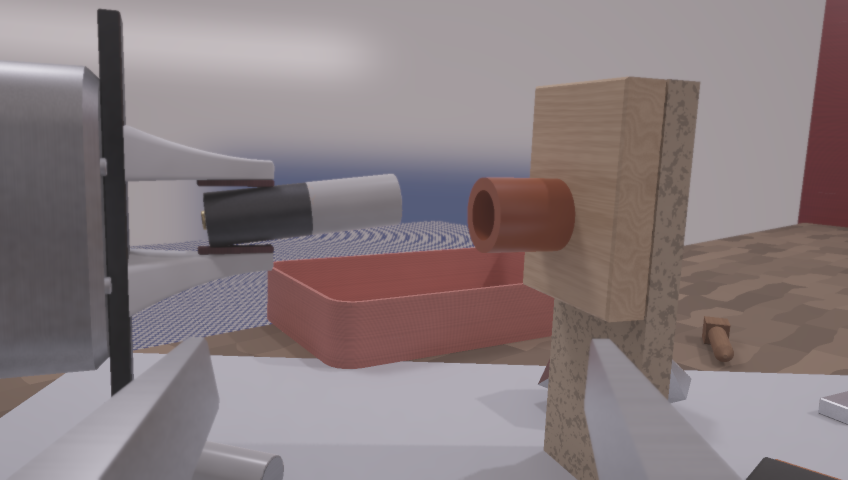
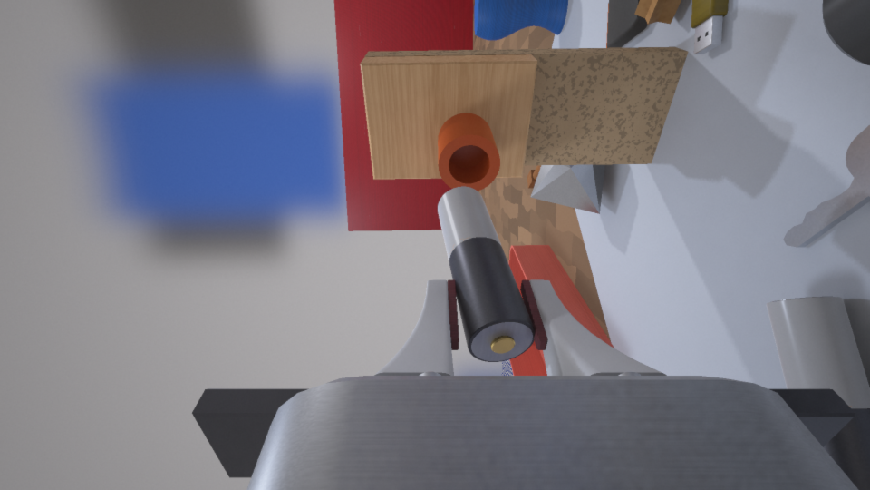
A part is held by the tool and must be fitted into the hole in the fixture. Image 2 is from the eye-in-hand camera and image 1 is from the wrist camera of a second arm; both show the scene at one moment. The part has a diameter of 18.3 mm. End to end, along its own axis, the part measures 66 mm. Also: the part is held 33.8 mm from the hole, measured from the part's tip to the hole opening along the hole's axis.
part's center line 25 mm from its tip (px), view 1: (326, 206)
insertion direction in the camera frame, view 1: [0.93, -0.02, 0.36]
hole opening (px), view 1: (483, 215)
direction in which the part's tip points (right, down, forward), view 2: [-0.12, -0.63, 0.77]
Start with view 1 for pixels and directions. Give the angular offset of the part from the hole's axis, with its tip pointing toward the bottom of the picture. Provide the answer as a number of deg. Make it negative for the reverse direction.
-6
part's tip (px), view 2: (460, 206)
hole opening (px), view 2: (469, 165)
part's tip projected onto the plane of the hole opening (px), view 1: (481, 199)
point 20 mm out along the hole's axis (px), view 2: (472, 185)
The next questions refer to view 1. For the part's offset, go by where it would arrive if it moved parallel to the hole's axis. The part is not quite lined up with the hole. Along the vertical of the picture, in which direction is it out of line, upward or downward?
Upward
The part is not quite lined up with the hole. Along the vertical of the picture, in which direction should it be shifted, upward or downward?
Downward
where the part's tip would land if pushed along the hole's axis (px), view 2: (456, 169)
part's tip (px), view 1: (395, 199)
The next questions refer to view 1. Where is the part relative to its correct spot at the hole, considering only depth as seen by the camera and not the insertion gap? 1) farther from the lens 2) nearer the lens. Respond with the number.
1
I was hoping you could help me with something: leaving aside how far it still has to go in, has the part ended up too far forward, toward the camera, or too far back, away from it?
back
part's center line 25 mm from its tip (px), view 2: (472, 246)
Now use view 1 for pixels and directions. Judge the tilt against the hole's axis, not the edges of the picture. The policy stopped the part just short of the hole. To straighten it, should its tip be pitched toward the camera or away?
Its tip should be pitched away from the camera.
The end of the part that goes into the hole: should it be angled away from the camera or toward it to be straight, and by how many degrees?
Away from the camera, 4°
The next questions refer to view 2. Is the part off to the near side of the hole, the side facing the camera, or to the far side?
far
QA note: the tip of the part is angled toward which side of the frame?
Left
